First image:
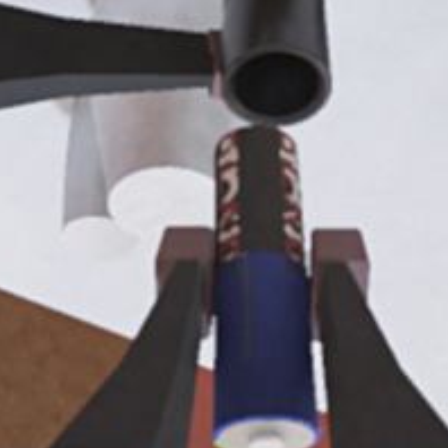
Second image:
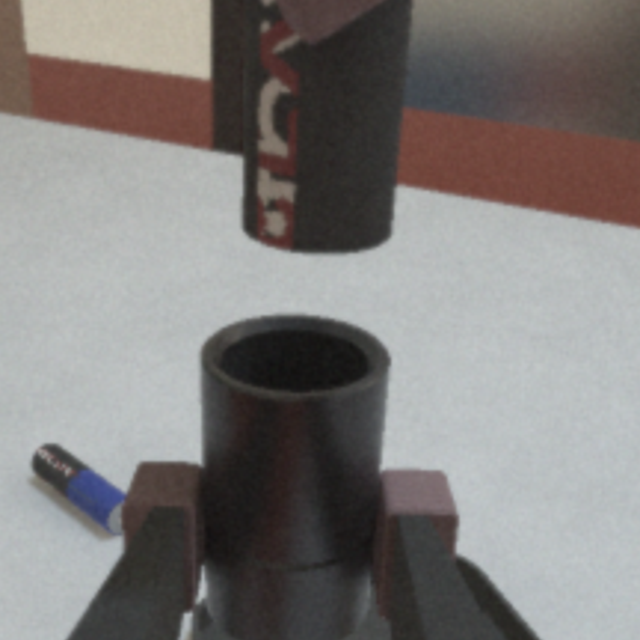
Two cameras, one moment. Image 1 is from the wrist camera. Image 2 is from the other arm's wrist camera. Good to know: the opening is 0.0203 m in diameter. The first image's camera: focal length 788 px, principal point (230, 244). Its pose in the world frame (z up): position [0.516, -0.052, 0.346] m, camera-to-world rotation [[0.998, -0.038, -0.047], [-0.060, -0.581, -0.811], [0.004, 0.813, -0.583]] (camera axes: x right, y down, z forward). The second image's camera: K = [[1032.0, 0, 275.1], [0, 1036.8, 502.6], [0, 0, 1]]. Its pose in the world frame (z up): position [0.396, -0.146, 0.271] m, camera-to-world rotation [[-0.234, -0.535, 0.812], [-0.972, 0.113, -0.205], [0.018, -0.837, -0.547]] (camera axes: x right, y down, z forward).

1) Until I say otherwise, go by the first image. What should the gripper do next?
Move the held cell 4.8 mm to the right and 1.0 mm toward the viewer. Then push it straight in.
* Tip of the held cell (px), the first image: (256, 152)
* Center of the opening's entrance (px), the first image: (276, 90)
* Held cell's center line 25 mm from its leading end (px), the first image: (259, 246)
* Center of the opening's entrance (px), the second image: (295, 352)
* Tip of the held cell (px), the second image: (316, 231)
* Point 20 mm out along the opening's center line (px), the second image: (299, 205)
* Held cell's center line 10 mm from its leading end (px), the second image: (321, 146)
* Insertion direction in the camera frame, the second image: [-0.02, 0.83, 0.56]
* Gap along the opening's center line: 18.3 mm
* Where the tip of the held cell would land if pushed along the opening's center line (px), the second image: (311, 367)
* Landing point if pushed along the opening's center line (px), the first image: (255, 93)
